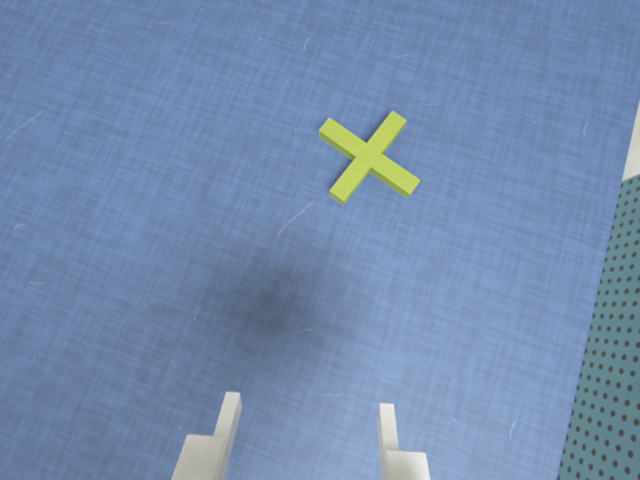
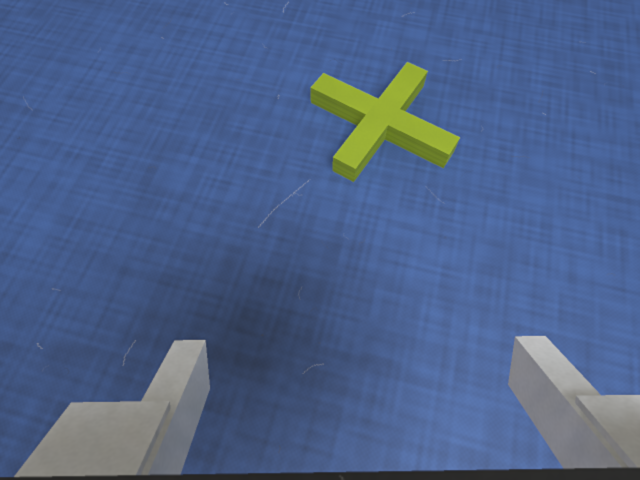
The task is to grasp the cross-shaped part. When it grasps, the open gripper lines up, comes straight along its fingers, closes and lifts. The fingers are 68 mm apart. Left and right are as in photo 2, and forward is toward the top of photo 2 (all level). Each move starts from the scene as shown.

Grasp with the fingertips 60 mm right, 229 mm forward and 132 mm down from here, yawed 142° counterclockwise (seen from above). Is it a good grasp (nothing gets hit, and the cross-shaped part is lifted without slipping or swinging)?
Yes.

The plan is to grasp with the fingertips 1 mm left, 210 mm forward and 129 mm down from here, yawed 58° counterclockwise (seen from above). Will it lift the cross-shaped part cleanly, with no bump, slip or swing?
Yes

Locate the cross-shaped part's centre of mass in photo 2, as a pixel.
(381, 119)

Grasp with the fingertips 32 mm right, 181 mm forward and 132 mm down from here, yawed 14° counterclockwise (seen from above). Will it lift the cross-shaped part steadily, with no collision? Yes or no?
No

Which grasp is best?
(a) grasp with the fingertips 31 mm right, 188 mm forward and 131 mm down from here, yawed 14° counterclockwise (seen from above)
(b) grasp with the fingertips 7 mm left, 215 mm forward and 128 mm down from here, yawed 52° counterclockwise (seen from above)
(b)

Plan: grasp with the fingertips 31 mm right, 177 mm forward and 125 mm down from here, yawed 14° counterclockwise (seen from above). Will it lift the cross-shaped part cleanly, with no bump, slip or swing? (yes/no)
no

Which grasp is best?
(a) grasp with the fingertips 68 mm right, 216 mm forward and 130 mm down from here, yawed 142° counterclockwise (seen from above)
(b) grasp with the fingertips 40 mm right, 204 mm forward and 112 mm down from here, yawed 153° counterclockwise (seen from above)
(a)

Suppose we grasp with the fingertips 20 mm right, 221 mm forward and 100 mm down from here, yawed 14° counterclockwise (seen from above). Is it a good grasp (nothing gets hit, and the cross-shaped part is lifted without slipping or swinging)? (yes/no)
no

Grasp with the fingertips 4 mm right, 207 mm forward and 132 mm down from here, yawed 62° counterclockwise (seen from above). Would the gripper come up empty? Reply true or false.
false

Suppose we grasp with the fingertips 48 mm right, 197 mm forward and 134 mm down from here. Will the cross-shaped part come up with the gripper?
No

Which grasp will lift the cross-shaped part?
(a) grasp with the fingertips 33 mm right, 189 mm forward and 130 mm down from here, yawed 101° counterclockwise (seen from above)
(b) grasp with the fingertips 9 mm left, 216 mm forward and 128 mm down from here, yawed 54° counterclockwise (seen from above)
(b)
